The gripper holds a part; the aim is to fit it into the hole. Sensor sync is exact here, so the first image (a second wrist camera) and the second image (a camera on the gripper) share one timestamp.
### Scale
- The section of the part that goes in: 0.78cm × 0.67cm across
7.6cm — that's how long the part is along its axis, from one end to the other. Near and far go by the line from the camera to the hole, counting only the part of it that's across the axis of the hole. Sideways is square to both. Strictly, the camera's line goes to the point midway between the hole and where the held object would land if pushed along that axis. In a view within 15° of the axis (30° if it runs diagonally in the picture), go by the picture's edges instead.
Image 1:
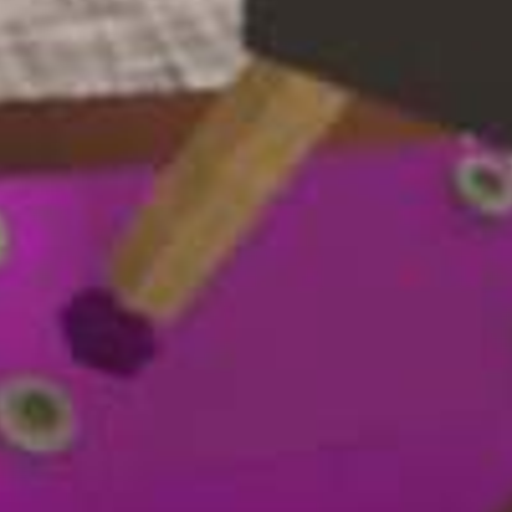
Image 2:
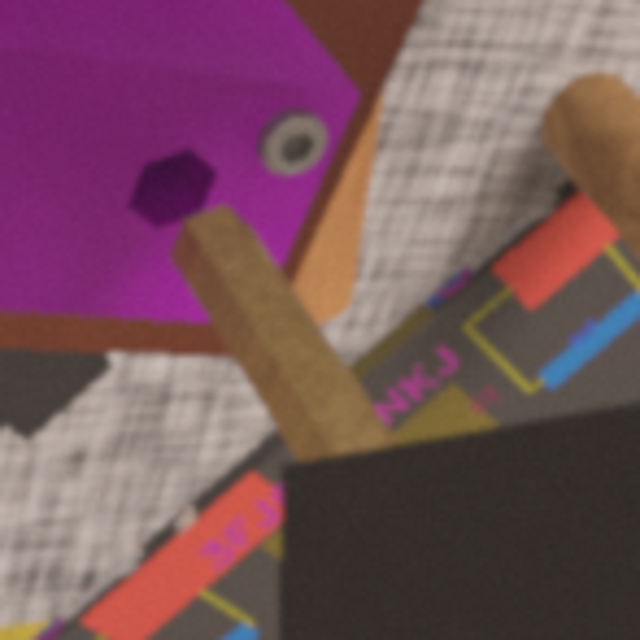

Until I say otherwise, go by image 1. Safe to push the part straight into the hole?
Yes. It's lined up and straight, so guide it straight in.
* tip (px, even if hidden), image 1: (148,282)
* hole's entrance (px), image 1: (108,332)
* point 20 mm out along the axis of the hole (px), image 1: (212,191)
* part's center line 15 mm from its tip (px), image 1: (231,171)
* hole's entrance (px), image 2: (172,189)
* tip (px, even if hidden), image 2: (207,237)
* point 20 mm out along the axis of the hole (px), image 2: (260,322)
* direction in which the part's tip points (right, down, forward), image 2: [-0.41, -0.67, 0.62]
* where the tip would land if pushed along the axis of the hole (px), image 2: (174,186)
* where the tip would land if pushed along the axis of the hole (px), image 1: (109,335)
